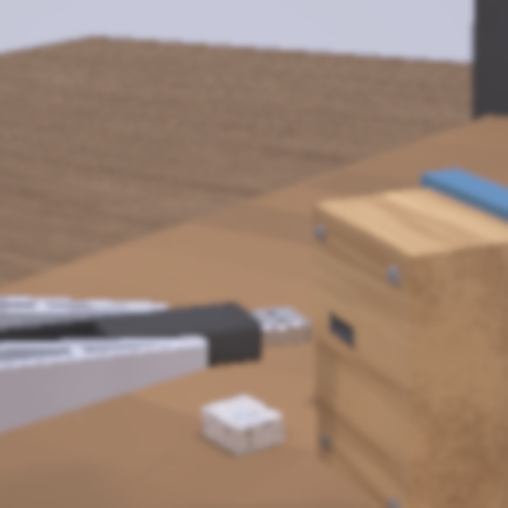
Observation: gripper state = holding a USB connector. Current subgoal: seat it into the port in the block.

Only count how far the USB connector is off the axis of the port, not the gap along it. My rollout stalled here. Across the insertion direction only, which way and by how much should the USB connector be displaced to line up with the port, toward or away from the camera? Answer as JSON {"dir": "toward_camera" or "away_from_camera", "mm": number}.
{"dir": "toward_camera", "mm": 4.0}

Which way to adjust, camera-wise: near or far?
Near.

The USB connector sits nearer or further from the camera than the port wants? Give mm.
Further, 4.0 mm.

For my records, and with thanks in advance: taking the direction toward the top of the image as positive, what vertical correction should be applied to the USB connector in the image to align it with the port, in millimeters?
-2.7 mm

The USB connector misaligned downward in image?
No

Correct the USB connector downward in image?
Yes
